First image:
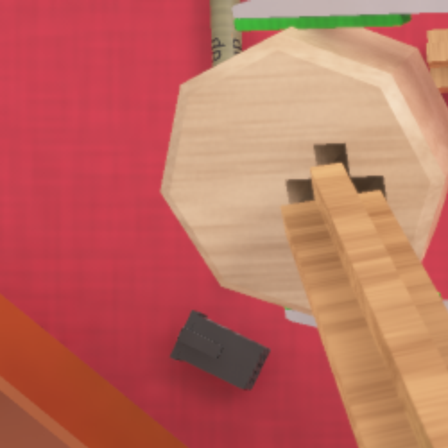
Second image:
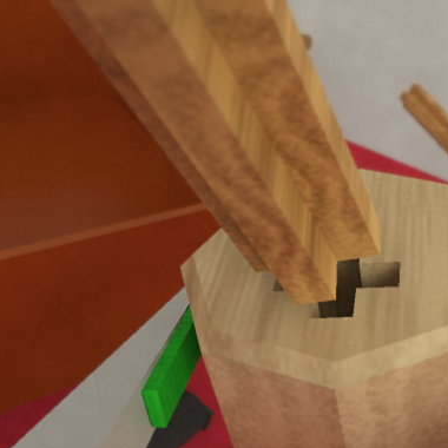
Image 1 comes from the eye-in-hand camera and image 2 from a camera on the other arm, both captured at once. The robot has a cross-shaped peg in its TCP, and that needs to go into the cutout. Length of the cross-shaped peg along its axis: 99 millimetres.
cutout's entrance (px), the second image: (337, 276)
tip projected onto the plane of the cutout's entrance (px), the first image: (339, 204)
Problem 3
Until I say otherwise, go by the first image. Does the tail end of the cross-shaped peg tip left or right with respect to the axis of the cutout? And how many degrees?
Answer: right, 20°
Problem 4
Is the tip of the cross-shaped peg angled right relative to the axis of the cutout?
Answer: no
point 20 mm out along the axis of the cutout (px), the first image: (309, 228)
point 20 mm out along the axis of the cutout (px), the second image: (315, 136)
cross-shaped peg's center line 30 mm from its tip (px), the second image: (212, 64)
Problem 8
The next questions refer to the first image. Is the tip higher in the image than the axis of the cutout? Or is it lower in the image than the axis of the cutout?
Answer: lower
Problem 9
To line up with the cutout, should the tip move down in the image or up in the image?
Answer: up
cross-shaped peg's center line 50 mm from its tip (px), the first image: (402, 366)
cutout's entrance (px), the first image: (336, 193)
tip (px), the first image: (333, 212)
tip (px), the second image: (318, 247)
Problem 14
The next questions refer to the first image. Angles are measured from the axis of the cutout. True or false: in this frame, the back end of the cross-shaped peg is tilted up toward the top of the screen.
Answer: False
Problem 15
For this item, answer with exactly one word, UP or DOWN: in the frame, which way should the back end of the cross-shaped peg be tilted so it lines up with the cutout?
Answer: UP
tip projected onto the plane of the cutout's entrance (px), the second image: (323, 277)
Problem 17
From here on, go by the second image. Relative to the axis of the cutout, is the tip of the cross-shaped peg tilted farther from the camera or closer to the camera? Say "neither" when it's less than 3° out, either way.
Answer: farther
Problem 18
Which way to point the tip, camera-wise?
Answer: Toward the camera.
